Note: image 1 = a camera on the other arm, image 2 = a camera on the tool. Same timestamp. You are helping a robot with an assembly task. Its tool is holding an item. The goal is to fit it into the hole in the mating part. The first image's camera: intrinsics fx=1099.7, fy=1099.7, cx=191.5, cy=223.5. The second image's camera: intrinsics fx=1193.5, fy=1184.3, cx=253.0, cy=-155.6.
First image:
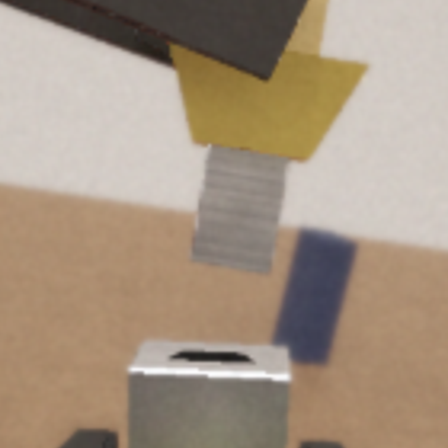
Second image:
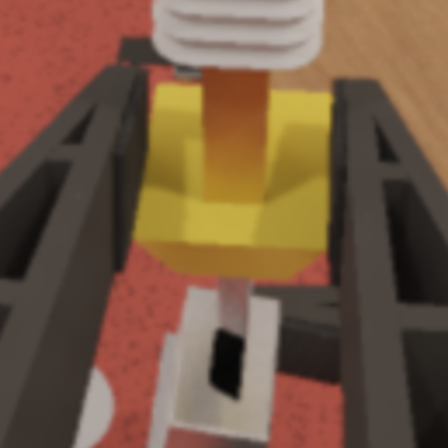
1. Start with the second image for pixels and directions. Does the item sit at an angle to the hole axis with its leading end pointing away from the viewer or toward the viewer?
toward
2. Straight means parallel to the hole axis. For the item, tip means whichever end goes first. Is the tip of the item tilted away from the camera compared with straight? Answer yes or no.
no
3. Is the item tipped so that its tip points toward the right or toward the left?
Its tip points toward the right.
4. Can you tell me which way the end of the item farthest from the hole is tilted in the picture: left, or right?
Left
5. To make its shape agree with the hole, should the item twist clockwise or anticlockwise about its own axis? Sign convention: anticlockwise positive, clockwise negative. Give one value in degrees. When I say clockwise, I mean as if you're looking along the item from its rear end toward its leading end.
-1.2
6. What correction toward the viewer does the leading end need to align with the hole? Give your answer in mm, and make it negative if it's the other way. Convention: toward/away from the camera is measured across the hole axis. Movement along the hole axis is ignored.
2
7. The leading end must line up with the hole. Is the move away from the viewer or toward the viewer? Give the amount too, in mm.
toward, 2 mm
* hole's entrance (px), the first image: [211, 356]
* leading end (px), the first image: [229, 267]
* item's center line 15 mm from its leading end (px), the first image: [250, 144]
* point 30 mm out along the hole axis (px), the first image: [220, 109]
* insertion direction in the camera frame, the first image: [-0.03, 0.99, 0.16]
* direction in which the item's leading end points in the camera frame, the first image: [-0.17, 0.99, 0.03]
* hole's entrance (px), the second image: [227, 358]
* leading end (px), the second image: [234, 302]
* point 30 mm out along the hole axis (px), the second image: [264, 235]
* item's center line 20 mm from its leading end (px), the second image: [236, 193]
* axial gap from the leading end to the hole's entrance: 11 mm
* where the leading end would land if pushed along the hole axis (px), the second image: [222, 344]
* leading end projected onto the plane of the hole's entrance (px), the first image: [226, 355]
